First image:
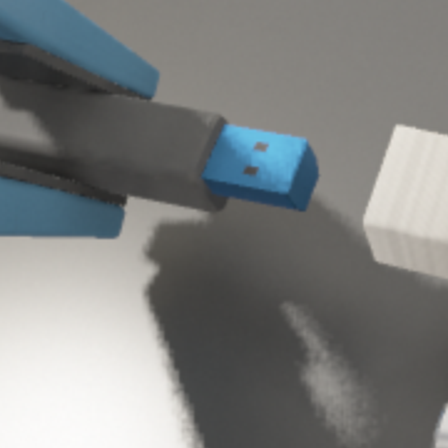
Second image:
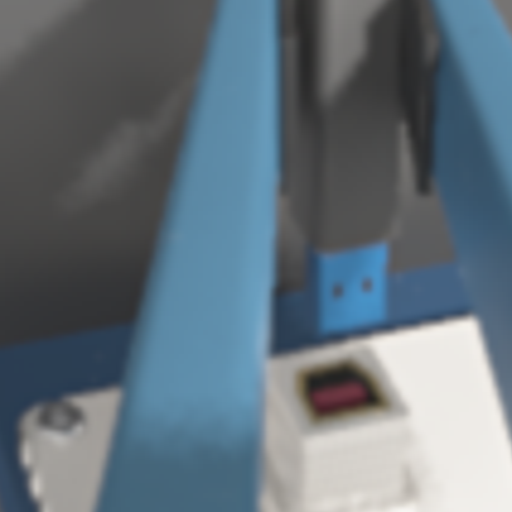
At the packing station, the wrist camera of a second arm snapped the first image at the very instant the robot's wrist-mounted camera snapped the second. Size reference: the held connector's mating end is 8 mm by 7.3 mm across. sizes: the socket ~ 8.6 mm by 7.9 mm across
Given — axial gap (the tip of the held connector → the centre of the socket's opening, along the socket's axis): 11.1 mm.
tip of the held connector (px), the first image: (305, 180)
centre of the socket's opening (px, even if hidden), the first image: (386, 194)
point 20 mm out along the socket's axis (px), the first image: (237, 159)
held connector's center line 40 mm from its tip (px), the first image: (36, 130)
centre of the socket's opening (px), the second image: (338, 389)
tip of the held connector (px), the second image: (339, 311)
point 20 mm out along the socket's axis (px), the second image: (348, 262)
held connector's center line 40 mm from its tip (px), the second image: (346, 10)
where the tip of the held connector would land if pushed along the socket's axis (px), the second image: (334, 380)
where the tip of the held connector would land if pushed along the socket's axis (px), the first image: (388, 199)

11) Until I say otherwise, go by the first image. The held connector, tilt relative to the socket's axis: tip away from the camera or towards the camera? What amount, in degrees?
towards, 5 degrees

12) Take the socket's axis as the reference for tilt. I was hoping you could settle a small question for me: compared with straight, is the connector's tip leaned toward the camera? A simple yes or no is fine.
Yes

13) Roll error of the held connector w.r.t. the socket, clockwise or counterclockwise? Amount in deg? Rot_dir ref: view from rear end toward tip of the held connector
counterclockwise, 2 degrees

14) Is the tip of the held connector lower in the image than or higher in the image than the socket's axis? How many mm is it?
lower, 0.6 mm

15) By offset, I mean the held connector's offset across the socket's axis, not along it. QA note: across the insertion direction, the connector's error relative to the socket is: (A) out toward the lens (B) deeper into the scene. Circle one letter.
B

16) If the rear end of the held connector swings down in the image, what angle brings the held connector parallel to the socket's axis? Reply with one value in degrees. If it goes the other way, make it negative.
-2

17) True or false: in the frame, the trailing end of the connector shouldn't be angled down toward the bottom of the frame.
True
